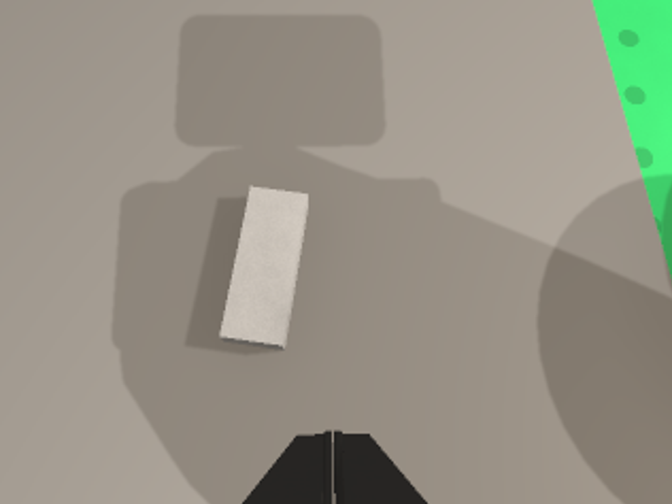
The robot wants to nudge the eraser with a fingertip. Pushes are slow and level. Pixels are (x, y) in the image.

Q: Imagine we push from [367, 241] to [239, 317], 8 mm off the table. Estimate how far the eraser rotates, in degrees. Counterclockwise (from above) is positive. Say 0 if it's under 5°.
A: -33
